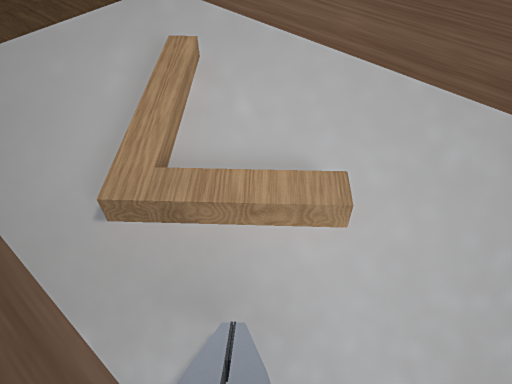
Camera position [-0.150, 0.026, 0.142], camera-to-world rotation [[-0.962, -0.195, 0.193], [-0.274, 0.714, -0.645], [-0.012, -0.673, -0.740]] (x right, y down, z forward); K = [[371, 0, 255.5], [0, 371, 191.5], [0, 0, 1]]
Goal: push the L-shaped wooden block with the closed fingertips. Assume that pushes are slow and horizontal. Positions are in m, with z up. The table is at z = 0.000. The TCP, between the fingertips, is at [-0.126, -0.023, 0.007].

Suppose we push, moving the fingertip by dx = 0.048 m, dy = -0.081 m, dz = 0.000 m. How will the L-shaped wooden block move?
It slides along with almost no turn.
